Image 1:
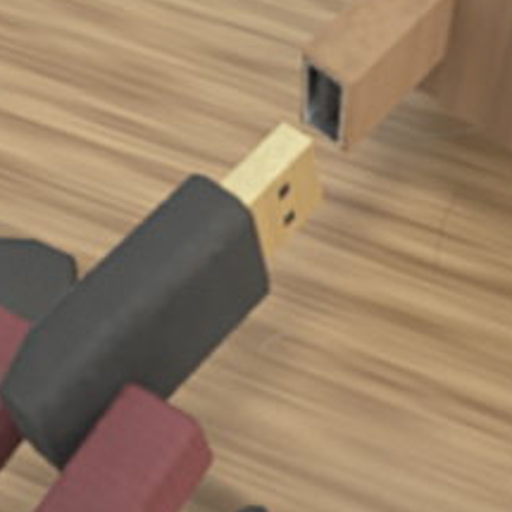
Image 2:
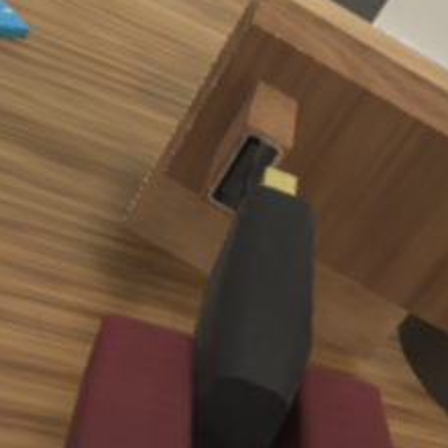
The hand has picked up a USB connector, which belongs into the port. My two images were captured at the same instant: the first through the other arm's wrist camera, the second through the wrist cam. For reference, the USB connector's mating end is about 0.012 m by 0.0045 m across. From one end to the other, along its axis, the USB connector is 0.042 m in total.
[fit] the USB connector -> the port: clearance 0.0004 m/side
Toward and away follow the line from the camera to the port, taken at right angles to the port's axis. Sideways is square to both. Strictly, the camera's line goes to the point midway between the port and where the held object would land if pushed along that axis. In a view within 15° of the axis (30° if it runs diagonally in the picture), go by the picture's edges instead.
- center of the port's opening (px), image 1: (323,104)
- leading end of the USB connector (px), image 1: (304,162)
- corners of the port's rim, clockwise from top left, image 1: (308,61), (343,85), (338,145), (306,121)
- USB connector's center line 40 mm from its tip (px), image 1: (48,418)
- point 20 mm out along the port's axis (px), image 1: (210,215)
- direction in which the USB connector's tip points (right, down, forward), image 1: [0.66, -0.62, 0.43]
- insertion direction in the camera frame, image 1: [0.66, -0.62, 0.43]
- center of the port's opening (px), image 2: (244,174)
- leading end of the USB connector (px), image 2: (266,206)
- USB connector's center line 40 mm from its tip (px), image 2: (231,421)
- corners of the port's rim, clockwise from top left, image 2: (250,133), (280,150), (239,213), (209,197)
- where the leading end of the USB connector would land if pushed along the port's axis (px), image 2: (271,180)
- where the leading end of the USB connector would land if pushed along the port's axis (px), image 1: (350,116)
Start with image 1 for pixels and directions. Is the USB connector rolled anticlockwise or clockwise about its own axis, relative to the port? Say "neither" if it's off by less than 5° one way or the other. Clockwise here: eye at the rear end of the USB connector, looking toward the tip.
anticlockwise
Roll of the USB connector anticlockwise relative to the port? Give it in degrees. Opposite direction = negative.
9.3
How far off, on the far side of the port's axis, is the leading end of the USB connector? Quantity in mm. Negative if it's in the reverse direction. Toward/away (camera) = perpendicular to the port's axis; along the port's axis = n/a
-3
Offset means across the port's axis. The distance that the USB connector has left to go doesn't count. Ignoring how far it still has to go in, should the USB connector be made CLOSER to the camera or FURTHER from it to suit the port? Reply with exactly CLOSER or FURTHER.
FURTHER
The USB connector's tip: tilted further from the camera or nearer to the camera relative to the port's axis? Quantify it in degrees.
0.0°
